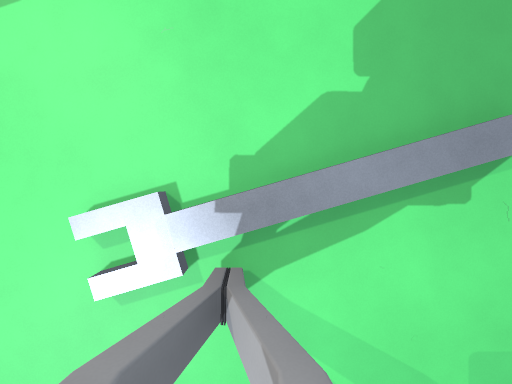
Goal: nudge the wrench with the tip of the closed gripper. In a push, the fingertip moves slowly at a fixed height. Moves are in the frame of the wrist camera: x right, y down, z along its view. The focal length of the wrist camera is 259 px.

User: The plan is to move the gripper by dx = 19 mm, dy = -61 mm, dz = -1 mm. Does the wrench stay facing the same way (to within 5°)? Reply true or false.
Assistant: false
